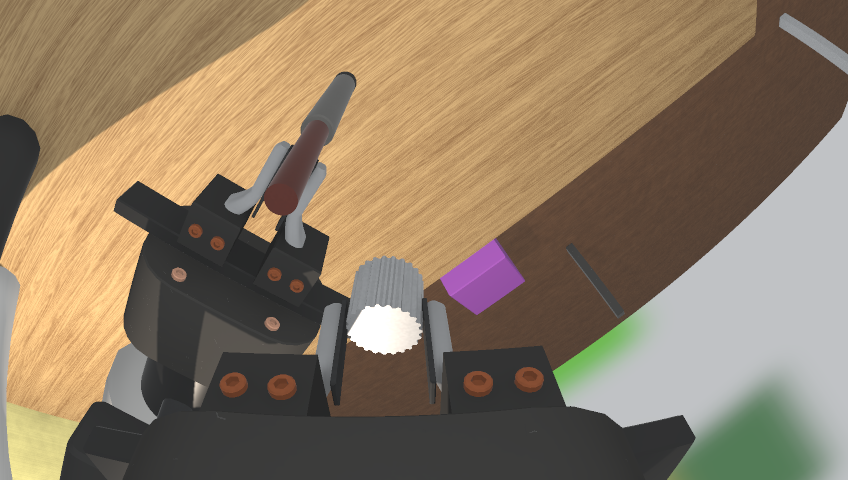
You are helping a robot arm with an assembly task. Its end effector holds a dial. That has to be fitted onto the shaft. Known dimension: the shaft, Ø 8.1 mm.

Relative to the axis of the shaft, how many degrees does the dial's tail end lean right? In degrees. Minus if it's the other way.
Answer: -2
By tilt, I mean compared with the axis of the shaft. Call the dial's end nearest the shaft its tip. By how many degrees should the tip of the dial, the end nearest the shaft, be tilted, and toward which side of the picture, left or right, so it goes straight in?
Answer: 2° to the left
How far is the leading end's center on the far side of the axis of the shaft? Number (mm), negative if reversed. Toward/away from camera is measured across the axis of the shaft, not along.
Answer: 14.8
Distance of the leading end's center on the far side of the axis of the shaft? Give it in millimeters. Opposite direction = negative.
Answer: 14.8
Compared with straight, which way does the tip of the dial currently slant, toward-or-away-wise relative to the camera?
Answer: Toward the camera
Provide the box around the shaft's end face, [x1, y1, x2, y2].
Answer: [263, 183, 297, 215]
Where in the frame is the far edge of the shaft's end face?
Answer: (278, 215)
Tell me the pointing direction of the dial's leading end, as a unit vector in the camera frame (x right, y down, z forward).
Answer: [0.03, -0.60, 0.80]
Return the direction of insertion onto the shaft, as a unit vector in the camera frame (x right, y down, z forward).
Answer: [-0.05, -0.51, 0.86]
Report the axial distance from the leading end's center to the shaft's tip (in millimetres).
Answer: 2.3
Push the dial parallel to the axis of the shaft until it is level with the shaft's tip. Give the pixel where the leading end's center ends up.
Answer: (389, 276)
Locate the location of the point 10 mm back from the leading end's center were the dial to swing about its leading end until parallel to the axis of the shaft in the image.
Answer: (388, 308)
